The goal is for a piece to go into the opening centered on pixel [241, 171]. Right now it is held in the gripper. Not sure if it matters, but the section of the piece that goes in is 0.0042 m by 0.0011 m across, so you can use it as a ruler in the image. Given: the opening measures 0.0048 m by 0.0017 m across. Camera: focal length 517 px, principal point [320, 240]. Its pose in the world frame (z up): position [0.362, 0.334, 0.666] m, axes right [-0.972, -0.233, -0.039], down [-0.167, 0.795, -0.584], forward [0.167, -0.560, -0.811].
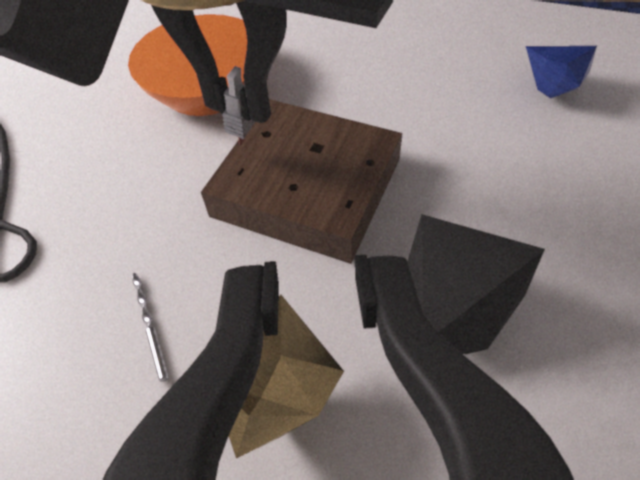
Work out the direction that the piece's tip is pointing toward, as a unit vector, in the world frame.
[0.11, -0.05, -0.99]
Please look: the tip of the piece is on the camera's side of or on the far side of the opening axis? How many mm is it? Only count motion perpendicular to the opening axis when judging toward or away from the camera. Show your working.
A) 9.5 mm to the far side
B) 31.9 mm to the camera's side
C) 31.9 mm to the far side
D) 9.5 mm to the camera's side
Tip at [241, 142], opening at [241, 171]
Gap along the axis ≈ 8.5 mm
Pushed straight in, it lands at [244, 156]
Its miss has a component of 14.6 px away from the camera
Scale that way ≈ 1.54 px/mm
Offset = 14.6 / 1.54 = 9.5 mm
Final answer: A
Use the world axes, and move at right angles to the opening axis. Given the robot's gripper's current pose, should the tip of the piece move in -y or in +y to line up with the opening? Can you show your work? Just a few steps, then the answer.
Move right ≈ -3.3 mm, along [-0.89, -0.46, 0.00]
Move away from the camera ≈ -9.5 mm, along [0.46, -0.89, 0.00]
y: -3.3 × -0.46 + -9.5 × -0.89 = 10.0 mm
Final answer: +y
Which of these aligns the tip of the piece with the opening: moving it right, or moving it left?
Left
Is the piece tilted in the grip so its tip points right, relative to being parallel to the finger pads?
No
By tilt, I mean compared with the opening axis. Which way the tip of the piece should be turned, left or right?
It should be turned to the right.
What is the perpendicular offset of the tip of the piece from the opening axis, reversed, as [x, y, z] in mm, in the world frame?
[-1.5, 9.9, 0.0]
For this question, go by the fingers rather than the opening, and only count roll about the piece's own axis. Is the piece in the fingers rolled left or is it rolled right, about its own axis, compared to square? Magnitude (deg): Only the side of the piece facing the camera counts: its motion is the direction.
Unclear from this view: somewhere between 11° left and 25° right. I'd look again from closer, or from another side.
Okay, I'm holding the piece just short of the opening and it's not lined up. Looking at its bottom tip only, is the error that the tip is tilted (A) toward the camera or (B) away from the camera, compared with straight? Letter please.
B
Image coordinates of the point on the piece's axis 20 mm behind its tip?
[238, 110]
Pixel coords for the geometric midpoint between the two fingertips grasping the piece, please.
[238, 113]
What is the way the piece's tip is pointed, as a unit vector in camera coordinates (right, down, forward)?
[-0.05, 0.52, 0.85]
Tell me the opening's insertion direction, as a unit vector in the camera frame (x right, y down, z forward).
[0.04, 0.58, 0.81]
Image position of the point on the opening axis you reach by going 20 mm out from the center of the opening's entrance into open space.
[233, 139]
